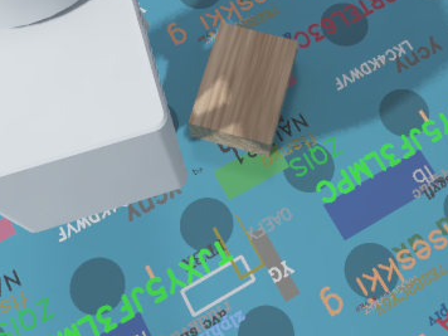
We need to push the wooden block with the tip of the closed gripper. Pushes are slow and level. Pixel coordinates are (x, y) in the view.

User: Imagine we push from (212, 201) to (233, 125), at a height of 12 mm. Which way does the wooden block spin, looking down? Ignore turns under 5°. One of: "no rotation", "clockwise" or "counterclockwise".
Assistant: no rotation
